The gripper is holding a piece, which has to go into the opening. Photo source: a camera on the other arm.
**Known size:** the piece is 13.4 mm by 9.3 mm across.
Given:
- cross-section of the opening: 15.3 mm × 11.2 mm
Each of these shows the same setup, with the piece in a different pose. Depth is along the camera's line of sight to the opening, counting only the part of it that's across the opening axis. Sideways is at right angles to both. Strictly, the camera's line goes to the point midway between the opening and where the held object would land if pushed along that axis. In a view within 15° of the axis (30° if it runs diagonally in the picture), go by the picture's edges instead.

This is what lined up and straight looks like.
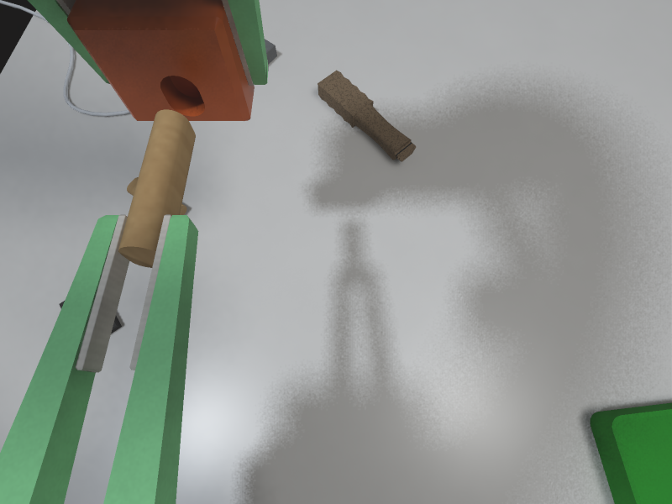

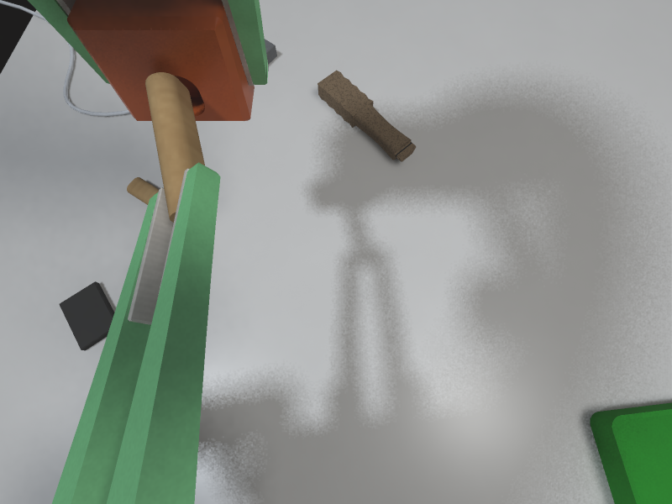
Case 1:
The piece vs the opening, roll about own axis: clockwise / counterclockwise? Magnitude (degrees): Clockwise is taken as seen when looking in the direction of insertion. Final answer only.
counterclockwise, 14 degrees

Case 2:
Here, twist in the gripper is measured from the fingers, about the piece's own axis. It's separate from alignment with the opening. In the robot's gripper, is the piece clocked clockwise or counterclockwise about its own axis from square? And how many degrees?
clockwise, 26 degrees

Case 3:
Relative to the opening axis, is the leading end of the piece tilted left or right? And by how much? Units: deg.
left, 18 degrees

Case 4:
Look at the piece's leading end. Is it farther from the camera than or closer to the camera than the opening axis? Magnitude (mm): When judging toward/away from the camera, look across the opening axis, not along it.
closer, 2.8 mm

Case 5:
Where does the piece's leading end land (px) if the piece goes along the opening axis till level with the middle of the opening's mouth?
[169, 84]

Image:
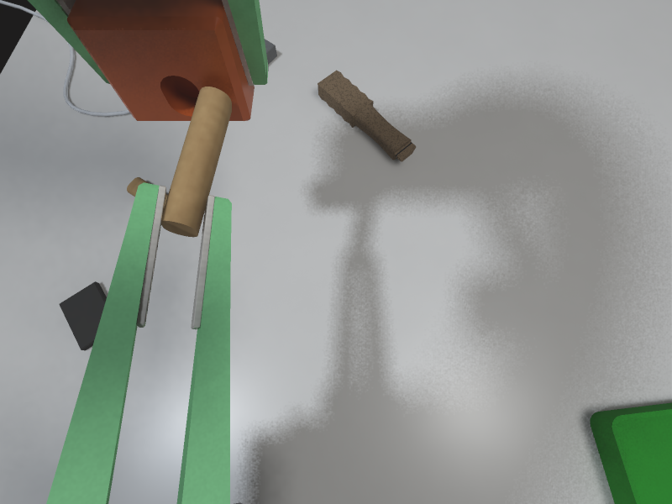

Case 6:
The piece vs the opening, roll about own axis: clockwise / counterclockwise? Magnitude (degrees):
clockwise, 16 degrees

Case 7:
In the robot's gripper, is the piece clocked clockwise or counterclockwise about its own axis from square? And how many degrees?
counterclockwise, 12 degrees

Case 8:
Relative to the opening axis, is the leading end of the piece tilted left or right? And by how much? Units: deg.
right, 4 degrees

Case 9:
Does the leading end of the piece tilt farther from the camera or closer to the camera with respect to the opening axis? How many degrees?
closer, 12 degrees

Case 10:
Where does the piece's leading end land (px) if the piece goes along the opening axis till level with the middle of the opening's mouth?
[216, 98]

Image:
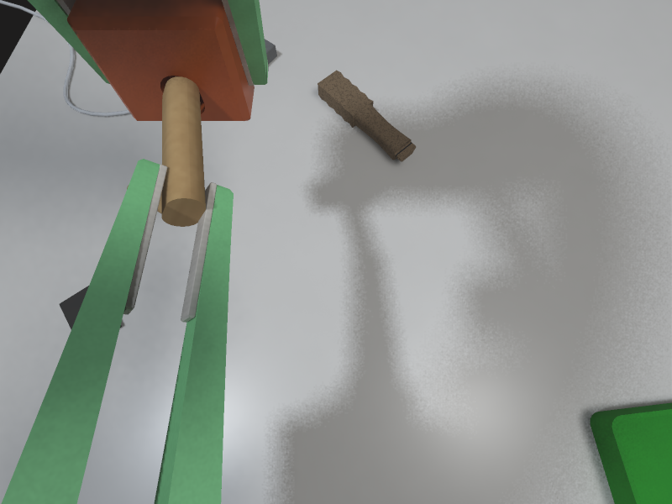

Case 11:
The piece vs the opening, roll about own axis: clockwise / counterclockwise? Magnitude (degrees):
clockwise, 35 degrees

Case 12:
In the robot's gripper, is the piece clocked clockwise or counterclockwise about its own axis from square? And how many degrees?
counterclockwise, 2 degrees

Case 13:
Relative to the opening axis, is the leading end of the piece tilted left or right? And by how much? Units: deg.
left, 9 degrees

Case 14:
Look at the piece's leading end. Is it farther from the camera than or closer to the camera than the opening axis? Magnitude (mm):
closer, 1.6 mm

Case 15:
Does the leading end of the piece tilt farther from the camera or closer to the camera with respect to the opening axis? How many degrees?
farther, 6 degrees

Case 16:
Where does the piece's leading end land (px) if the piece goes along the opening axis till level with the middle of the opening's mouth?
[181, 92]

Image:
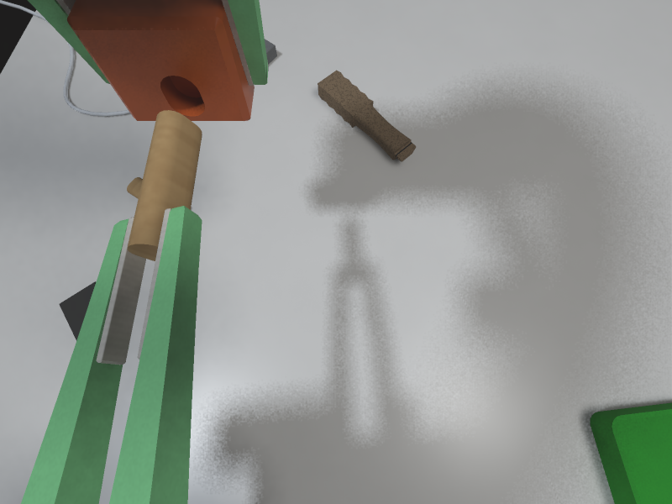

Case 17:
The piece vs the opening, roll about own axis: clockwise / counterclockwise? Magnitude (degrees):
counterclockwise, 31 degrees

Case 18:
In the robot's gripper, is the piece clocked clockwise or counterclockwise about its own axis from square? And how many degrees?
counterclockwise, 11 degrees

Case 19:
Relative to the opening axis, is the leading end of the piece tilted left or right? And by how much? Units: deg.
left, 2 degrees

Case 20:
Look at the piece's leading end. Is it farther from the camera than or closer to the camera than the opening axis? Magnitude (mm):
farther, 1.7 mm

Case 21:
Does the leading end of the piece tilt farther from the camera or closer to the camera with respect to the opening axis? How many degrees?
0 degrees

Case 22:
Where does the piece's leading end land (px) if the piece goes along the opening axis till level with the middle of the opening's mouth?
[185, 102]

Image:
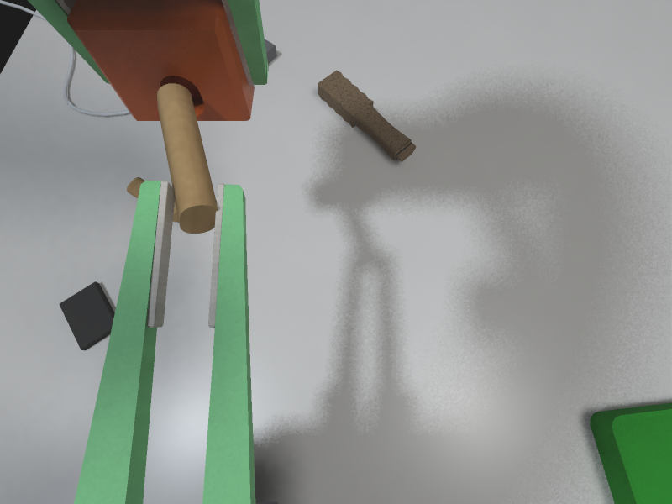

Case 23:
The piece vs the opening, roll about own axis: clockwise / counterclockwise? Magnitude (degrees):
clockwise, 22 degrees

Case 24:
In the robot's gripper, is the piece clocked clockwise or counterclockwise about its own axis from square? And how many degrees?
clockwise, 14 degrees

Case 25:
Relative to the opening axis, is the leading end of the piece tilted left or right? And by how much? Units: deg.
left, 17 degrees

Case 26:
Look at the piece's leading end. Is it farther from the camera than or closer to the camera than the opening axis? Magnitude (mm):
closer, 0.5 mm

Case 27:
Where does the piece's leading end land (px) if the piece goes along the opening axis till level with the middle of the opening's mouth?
[177, 93]

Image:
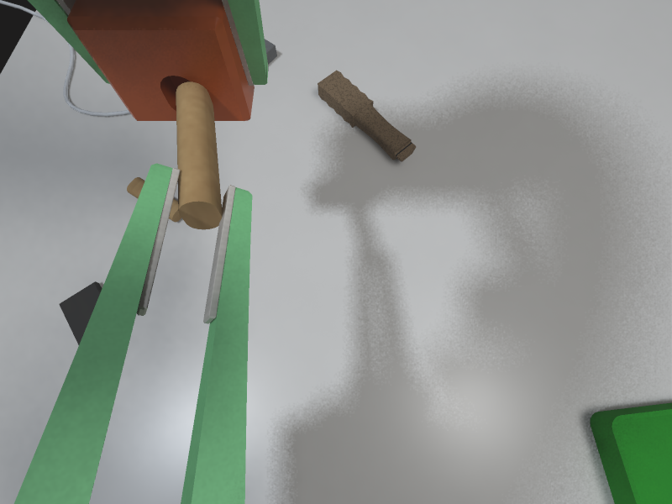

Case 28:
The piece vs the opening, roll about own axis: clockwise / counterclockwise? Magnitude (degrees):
clockwise, 1 degree

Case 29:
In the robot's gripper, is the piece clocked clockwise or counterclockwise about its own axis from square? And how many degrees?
counterclockwise, 30 degrees

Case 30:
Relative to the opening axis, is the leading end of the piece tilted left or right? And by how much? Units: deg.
left, 10 degrees

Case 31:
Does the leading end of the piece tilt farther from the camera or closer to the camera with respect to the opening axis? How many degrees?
farther, 7 degrees

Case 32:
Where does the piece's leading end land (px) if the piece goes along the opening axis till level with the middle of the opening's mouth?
[196, 97]
